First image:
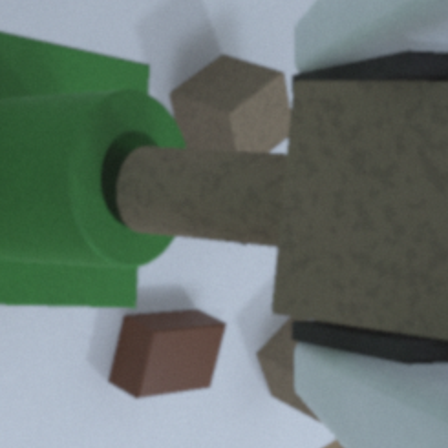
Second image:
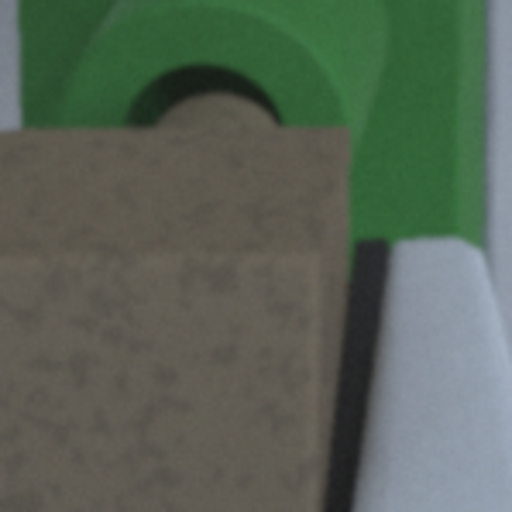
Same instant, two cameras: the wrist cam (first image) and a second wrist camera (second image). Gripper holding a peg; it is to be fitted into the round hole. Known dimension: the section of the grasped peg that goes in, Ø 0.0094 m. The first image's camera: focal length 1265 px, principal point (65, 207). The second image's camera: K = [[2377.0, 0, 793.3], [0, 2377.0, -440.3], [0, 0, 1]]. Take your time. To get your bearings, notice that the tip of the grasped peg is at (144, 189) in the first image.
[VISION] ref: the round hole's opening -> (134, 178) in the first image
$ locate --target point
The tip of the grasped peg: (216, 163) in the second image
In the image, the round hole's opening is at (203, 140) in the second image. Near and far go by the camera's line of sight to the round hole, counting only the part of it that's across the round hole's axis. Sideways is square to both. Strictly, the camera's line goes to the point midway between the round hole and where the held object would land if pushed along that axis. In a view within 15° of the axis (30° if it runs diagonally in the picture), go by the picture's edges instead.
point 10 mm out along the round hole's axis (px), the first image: (205, 178)
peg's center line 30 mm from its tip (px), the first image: (400, 209)
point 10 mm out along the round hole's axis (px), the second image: (172, 205)
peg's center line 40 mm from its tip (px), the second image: (106, 442)
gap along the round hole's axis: 2.1 mm
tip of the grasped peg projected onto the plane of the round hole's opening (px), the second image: (222, 150)
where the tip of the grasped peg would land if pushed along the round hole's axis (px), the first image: (129, 189)

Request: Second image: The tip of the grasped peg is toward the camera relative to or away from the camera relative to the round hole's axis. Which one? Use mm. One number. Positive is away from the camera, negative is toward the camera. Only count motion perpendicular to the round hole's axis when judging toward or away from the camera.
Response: +0.1

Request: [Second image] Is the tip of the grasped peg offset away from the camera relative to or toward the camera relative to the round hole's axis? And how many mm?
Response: away, 0.1 mm

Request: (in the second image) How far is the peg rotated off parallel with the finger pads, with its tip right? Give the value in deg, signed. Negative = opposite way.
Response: -4

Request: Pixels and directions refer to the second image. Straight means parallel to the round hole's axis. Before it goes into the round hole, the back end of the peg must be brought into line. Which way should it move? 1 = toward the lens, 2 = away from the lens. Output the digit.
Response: 2

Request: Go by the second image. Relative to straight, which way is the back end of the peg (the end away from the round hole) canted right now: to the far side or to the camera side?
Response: Camera side

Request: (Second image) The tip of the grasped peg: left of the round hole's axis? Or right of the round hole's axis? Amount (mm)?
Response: right, 1.4 mm
